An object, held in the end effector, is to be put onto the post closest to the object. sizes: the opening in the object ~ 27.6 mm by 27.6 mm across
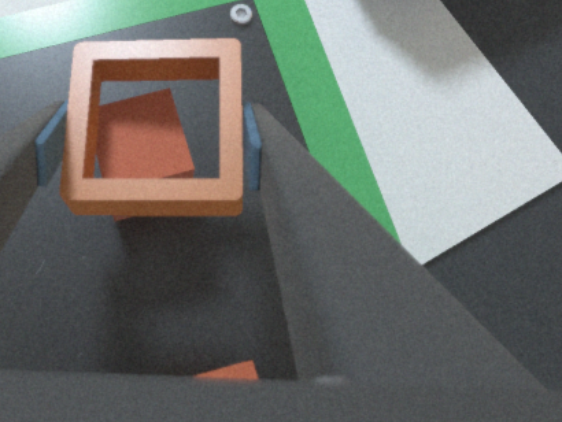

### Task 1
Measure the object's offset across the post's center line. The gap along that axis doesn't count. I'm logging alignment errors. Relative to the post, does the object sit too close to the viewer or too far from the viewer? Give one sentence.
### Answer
It sits too close to the viewer.

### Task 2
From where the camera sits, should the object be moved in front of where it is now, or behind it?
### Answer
behind

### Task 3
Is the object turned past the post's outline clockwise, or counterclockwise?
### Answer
clockwise

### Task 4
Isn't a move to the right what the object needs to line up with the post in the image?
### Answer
No

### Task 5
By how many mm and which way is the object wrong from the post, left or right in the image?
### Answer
4.5 mm right

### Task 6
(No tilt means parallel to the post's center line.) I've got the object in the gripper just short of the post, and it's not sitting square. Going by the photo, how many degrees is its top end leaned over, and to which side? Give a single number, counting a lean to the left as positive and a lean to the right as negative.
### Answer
6°

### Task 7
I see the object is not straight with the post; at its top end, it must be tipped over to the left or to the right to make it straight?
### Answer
It must be tipped to the right.

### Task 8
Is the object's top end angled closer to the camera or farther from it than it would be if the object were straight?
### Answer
It's angled farther from the camera.

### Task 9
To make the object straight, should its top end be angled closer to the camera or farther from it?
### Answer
It should be angled closer to the camera.
